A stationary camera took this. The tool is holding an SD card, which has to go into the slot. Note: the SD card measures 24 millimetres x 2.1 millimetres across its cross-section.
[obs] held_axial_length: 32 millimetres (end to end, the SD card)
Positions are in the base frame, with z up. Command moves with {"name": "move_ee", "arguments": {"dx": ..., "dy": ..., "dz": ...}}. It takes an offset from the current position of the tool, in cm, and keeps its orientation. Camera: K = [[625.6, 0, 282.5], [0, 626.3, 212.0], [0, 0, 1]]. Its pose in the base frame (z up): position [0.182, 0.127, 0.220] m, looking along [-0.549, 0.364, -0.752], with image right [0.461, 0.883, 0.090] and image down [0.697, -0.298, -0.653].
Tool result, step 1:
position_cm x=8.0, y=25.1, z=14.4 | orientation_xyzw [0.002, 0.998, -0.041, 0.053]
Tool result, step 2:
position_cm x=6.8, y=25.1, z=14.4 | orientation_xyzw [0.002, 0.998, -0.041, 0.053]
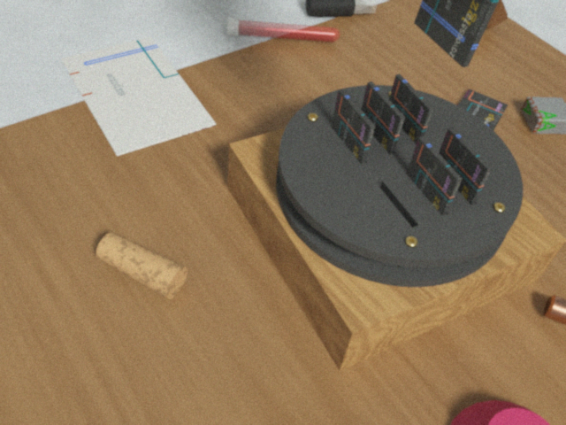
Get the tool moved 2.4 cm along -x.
{"name": "move_ee", "arguments": {"dx": -2.4, "dy": 0.0, "dz": 0.0}}

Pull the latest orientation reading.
[0.002, 0.998, -0.041, 0.053]
